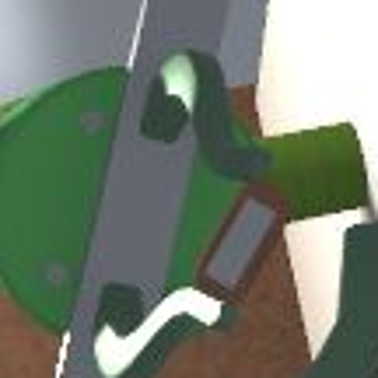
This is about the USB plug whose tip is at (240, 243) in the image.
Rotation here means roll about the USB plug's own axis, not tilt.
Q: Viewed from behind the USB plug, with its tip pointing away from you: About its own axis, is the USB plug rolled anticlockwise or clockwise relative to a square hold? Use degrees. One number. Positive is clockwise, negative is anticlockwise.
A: -17.0
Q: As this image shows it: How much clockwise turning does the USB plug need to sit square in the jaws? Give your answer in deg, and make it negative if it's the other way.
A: -17.0
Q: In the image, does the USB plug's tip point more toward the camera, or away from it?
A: toward
